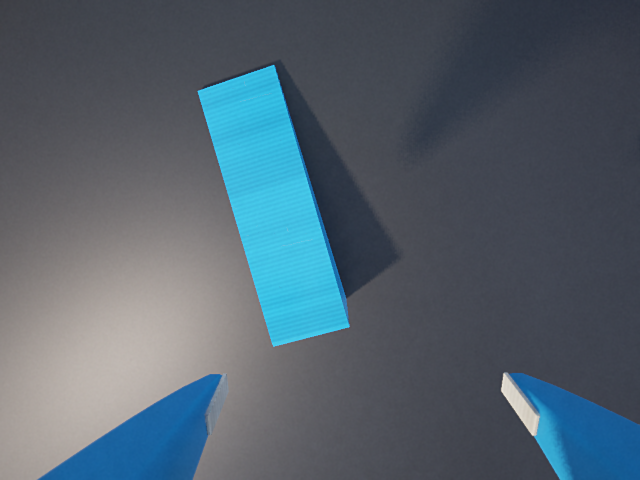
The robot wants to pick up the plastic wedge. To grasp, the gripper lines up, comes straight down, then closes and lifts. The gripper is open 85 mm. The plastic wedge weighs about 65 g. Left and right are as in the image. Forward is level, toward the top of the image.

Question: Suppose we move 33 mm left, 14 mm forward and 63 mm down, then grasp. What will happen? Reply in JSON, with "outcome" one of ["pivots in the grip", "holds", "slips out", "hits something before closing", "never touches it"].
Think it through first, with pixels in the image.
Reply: Open fingertips: [193, 269] and [371, 267]
Their height above the table: 17 mm
Way in: clear.
The fingers overlap it by 9 mm from their tips.
Width at the pads: 38 mm
Once gripped, the pads press on it about 10° from head-on.
Weight: about 65 g
Center of mass: [286, 238], 13 mm horizontally from the middle of where it's gripped
The pads can hold that.
Answer: {"outcome": "holds"}
